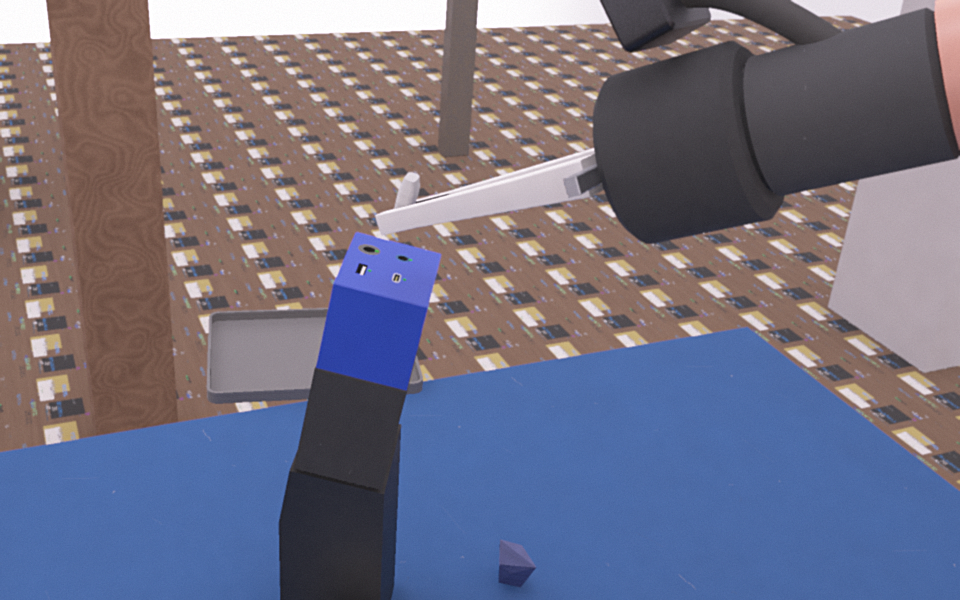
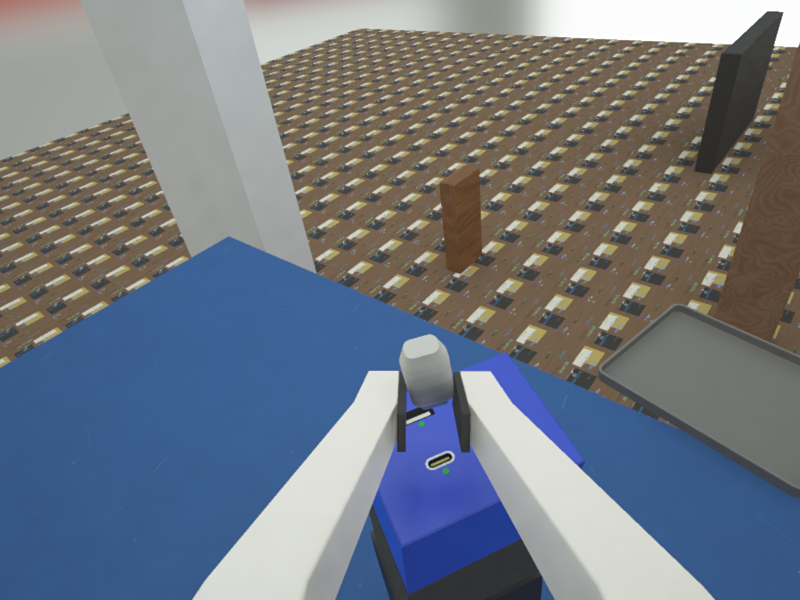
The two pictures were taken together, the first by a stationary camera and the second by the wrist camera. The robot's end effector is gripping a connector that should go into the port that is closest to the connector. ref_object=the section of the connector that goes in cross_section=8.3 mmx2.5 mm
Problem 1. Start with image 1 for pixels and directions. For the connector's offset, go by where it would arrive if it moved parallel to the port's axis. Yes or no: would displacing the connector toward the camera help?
Yes
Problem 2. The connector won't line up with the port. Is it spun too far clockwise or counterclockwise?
It's spun 12° too far clockwise.
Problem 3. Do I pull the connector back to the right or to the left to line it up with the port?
right
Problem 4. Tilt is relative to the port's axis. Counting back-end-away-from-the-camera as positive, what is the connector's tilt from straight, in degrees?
-7 degrees
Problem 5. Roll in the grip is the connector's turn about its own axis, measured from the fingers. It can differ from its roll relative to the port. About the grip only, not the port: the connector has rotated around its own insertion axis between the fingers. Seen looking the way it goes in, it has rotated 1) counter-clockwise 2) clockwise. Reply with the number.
1
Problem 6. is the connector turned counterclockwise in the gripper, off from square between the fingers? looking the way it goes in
yes
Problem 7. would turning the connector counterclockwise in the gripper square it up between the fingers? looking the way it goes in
no
